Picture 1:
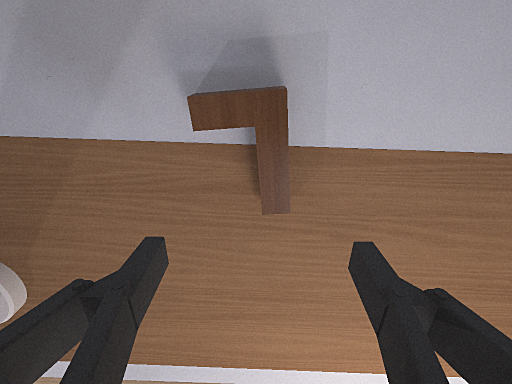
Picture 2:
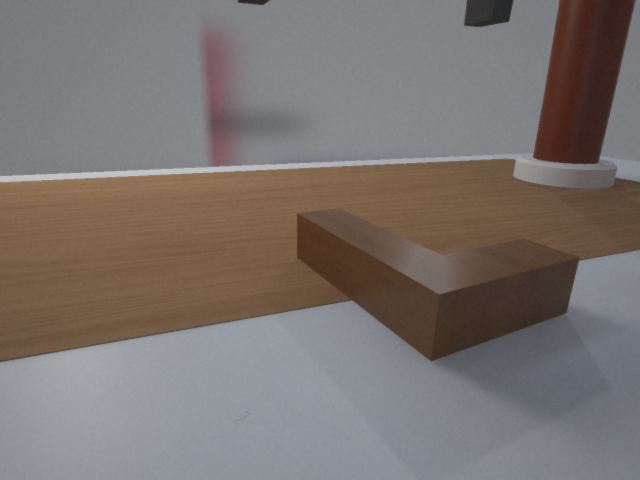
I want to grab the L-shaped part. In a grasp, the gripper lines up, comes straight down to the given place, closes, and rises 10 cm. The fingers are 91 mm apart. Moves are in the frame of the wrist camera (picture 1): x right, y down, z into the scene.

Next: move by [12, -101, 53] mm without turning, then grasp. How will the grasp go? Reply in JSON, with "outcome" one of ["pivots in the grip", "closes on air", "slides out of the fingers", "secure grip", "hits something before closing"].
{"outcome": "hits something before closing"}
